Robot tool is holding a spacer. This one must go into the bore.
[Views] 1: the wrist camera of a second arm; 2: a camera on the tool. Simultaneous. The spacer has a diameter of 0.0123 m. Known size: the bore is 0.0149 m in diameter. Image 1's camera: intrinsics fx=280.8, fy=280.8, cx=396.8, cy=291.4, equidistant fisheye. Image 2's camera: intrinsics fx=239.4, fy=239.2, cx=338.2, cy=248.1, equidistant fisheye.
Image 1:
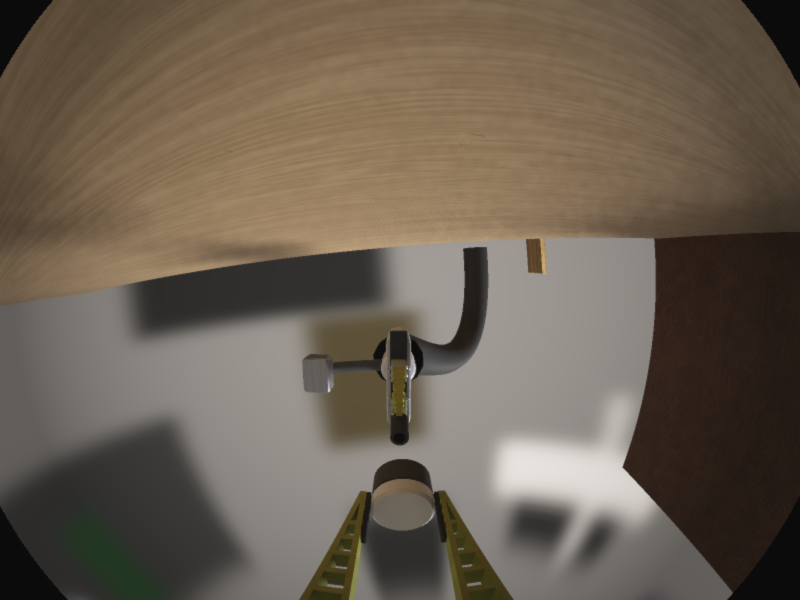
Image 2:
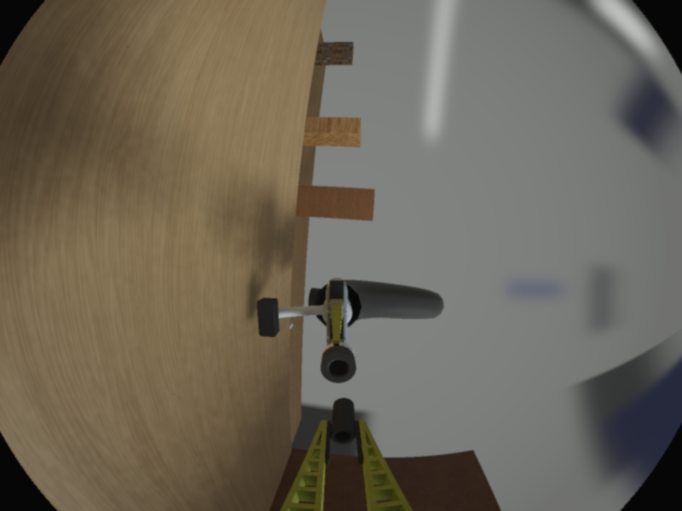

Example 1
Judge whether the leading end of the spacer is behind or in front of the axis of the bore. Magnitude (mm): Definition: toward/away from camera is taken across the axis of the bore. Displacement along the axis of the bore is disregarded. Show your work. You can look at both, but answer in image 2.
Image 2: tip at [343, 405], bore at [338, 368]
Image 1: tip at [399, 438], bore at [402, 480]
Let g be the gap along the axis, d the offset away from image 2's camera, and s the offset to the right in image 2
s ≈ 3.0 mm
In image 2 it looks 23.1 mm out along the axis: 0.48 g + 0.88 d - 0.01 s = 23.1
In image 1 it looks 28.8 mm out along the axis: 0.62 g - 0.03 d - 0.78 s = 28.8
Solving: g = 50.2 mm, d = -1.1 mm
=> 1.1 mm in front
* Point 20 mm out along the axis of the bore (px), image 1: [401, 459]
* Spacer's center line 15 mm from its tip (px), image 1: [399, 427]
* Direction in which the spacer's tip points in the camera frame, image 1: [-0.01, 0.04, -1.00]
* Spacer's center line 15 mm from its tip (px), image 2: [343, 421]
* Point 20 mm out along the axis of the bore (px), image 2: [338, 381]
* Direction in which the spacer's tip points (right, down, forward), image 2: [0.03, -0.01, 1.00]
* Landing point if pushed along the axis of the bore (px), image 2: [342, 367]
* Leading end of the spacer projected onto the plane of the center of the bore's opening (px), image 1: [400, 484]

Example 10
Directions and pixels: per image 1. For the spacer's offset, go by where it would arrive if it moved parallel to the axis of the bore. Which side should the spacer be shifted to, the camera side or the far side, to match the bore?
The camera side, 3.0 mm.

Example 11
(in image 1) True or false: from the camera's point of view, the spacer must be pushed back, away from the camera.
False

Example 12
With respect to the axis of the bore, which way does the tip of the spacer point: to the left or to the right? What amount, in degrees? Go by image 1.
1° left
